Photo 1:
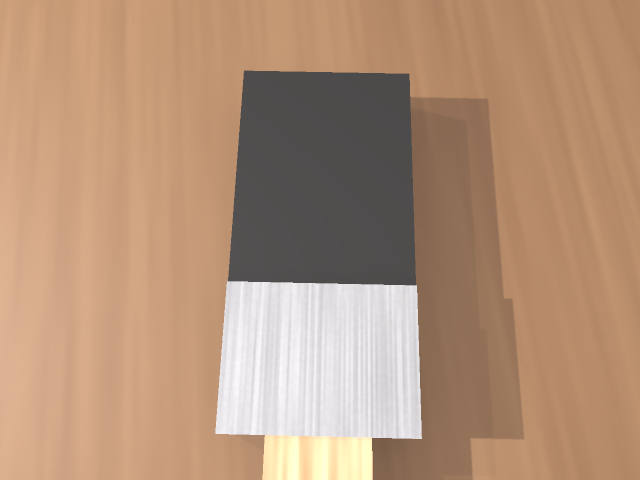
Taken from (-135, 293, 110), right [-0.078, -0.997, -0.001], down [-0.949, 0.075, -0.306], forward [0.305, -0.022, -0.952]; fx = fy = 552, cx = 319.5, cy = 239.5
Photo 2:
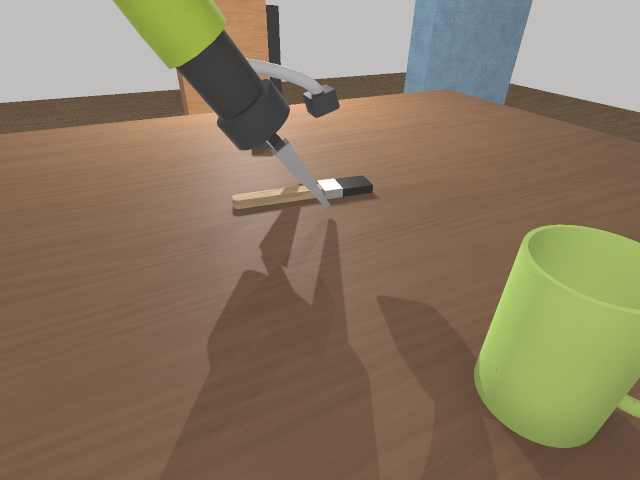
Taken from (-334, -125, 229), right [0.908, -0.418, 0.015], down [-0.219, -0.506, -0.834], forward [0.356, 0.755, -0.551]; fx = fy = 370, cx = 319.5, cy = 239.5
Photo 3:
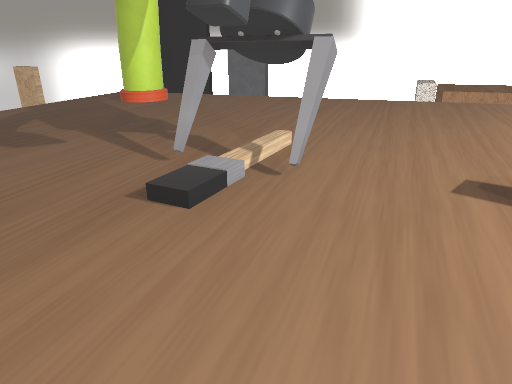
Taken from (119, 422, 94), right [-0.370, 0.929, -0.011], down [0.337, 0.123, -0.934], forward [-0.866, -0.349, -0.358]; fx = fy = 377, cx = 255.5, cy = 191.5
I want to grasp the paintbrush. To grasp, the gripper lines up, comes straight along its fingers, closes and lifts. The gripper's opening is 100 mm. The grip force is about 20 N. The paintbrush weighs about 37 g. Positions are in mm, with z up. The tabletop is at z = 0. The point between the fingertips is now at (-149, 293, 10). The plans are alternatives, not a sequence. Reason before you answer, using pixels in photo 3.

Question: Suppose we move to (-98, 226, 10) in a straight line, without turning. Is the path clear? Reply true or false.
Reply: Path of the gripper's tip: (231, 157) to (122, 166)
Height above the table: 10 mm to 10 mm
After 43 mm, a finger hits the paintbrush at (238, 163).
Answer: false

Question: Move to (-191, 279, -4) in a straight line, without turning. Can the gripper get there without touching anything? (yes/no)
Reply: Path of the gripper's tip: (231, 157) to (237, 159)
Height above the table: 10 mm to -4 mm
After 29 mm, a finger hits the table at (289, 165).
Answer: no

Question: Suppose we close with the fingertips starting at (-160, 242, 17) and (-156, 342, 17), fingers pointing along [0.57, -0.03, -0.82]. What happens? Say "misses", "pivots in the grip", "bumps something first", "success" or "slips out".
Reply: Open fingertips: (184, 141) and (292, 152)
Their height above the table: 17 mm
Way in: clear.
Between the pads: nothing. They close 4 mm short of it.
Answer: misses

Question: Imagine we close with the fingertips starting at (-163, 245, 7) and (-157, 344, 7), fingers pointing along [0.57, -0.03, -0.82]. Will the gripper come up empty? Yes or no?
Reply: Open fingertips: (189, 151) and (295, 163)
Their height above the table: 7 mm
Way in: clear.
The fingers overlap it by 8 mm from their tips.
Width at the pads: 17 mm
Once gripped, the pads press on it head-on.
Weight: about 37 g
Center of mass: (232, 162)
The pads can hold that.
Answer: No

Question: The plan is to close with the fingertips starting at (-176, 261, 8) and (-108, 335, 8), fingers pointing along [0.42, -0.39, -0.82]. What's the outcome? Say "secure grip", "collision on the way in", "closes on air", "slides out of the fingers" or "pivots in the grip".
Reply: Open fingertips: (212, 148) and (261, 180)
Their height above the table: 8 mm
Way in: clear.
The fingers overlap it by 7 mm from their tips.
They meet a corner or a slope.
That's too steep for friction to hold.
Answer: slides out of the fingers
